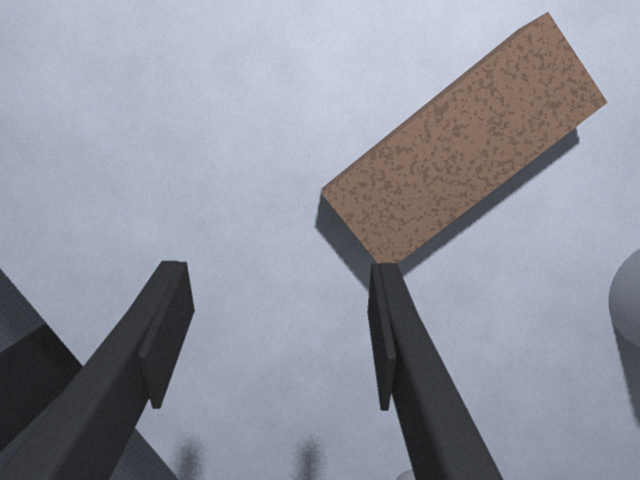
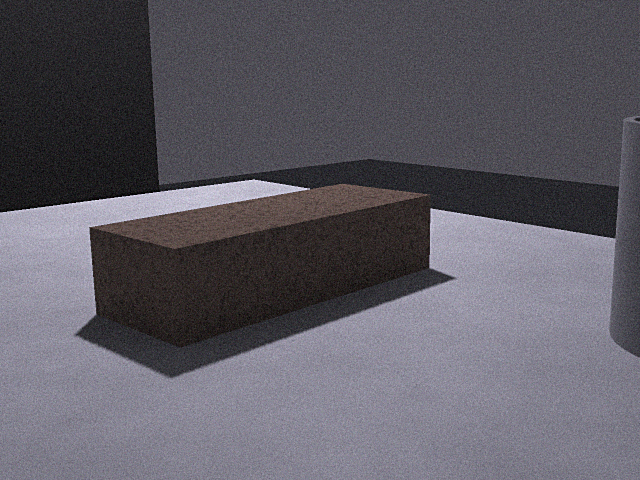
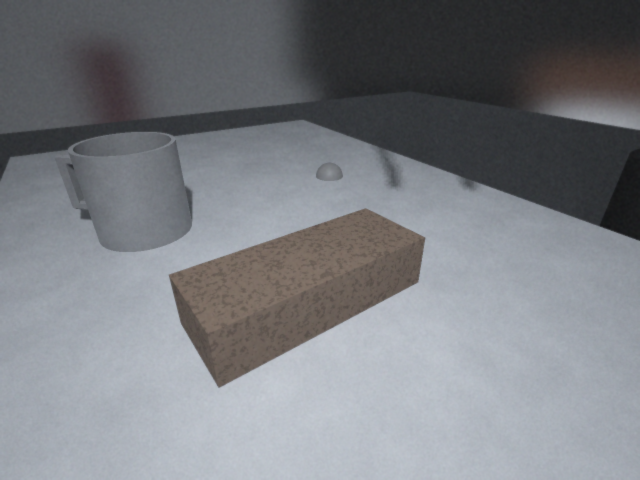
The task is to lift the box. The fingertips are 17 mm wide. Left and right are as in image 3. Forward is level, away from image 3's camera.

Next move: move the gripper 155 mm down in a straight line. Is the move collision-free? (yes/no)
no
